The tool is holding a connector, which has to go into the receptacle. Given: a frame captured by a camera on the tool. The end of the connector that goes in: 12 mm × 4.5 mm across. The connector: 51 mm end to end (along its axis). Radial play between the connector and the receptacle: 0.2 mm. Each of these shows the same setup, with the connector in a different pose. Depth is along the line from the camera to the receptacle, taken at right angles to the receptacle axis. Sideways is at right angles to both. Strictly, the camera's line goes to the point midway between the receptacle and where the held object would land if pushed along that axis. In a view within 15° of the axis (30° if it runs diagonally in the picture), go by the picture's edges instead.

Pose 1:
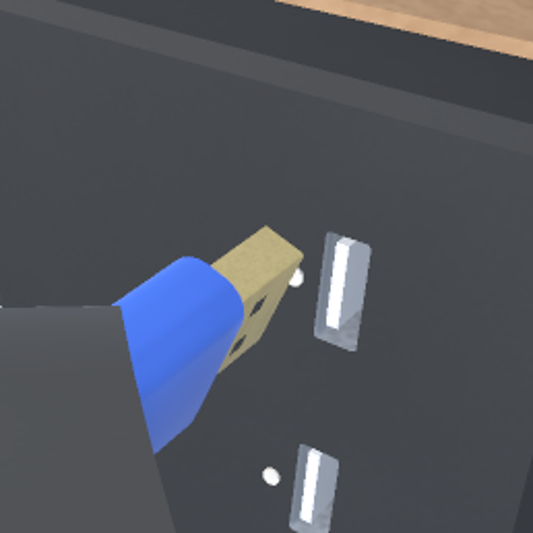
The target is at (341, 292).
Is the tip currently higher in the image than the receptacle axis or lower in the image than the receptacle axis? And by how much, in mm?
Higher, 5 mm
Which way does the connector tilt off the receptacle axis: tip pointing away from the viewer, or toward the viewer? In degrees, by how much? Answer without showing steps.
Toward, 2.9 degrees
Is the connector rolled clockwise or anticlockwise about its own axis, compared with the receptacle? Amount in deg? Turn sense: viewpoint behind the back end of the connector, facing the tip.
Clockwise, 19.7 degrees
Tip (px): (263, 283)

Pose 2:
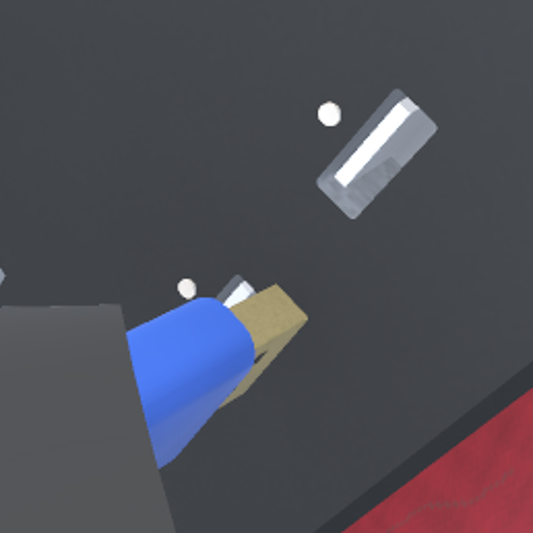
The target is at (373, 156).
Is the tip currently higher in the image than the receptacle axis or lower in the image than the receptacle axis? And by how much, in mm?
Lower, 7 mm
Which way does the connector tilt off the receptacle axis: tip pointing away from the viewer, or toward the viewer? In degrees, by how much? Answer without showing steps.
Away, 3.9 degrees
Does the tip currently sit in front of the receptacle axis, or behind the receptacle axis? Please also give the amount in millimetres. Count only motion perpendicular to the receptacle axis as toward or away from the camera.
Behind, 20 mm
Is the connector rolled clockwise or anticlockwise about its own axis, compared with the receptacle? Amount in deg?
Anticlockwise, 3.3 degrees
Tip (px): (259, 339)

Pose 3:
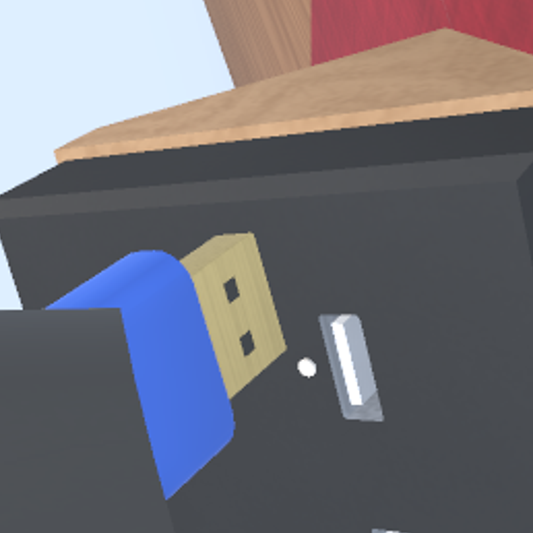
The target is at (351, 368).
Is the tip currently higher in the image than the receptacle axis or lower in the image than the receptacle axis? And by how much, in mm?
Higher, 12 mm
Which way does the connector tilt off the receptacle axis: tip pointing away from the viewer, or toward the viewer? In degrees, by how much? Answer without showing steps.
0.0 degrees
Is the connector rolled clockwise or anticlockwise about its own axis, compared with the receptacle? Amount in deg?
Anticlockwise, 1.8 degrees
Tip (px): (251, 292)

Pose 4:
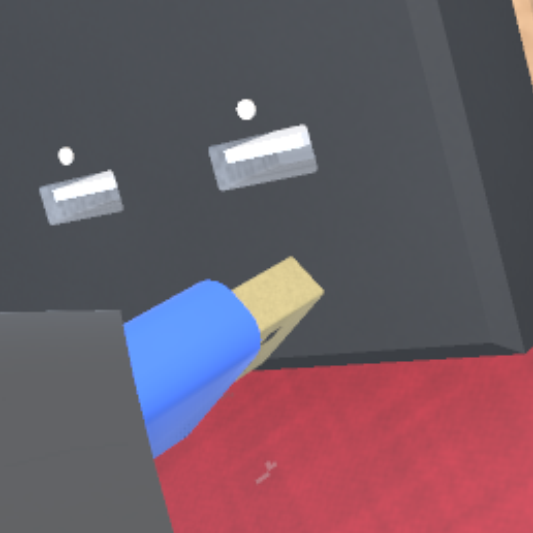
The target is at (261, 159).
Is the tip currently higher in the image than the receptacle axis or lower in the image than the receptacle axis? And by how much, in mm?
Lower, 14 mm
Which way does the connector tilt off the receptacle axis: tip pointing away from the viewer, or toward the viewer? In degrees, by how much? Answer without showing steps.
Toward, 5.3 degrees
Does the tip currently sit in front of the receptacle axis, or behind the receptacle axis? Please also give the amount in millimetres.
In front, 2 mm
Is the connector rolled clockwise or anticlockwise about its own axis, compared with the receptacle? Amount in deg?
Anticlockwise, 34.2 degrees
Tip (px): (277, 310)

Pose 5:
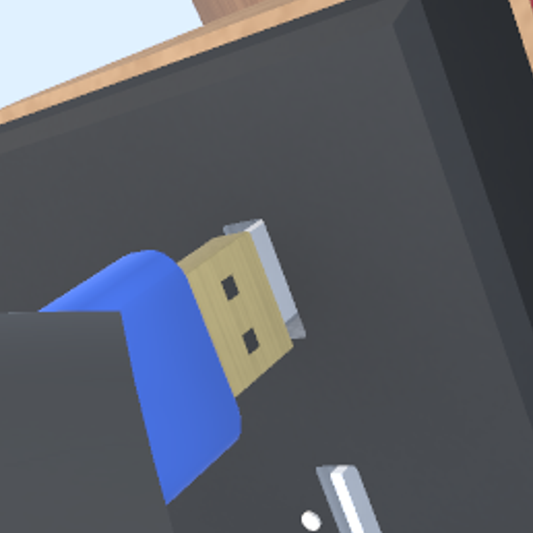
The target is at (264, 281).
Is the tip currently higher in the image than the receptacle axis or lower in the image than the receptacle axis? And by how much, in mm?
0 mm
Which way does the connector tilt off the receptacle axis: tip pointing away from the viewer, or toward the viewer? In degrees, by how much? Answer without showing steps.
Toward, 0.3 degrees
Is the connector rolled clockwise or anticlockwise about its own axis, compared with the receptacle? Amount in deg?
0.0 degrees
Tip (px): (254, 291)

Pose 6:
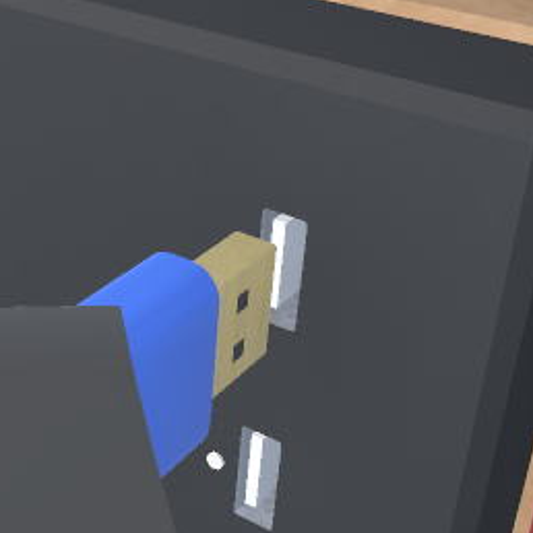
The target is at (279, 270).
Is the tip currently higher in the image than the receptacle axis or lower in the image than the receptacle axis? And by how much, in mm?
0 mm
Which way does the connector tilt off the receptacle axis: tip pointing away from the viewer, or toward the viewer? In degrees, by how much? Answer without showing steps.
0.0 degrees
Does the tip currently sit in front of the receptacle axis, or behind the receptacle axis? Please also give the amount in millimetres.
0 mm
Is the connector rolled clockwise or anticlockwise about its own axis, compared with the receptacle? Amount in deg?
0.0 degrees
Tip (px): (251, 292)

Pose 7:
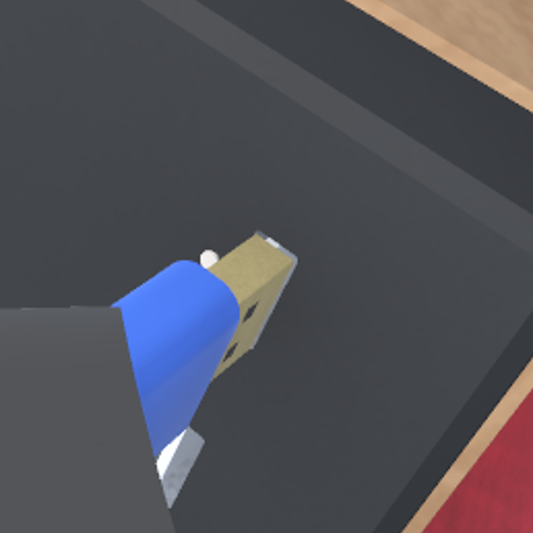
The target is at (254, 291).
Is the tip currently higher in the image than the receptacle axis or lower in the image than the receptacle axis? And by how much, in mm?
0 mm
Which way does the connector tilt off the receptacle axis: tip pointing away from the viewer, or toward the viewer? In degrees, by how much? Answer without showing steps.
Toward, 0.3 degrees
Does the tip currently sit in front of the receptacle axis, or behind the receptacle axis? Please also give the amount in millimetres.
0 mm
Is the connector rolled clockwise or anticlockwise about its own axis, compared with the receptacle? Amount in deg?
0.0 degrees
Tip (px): (253, 292)

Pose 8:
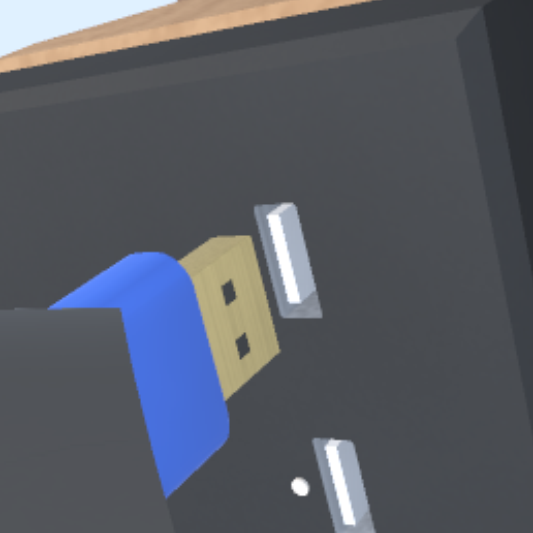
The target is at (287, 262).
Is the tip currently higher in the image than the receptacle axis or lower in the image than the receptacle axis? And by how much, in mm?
0 mm
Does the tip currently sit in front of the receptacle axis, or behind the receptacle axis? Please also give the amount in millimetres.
0 mm
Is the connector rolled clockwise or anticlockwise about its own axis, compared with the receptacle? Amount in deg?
0.0 degrees
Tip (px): (246, 294)
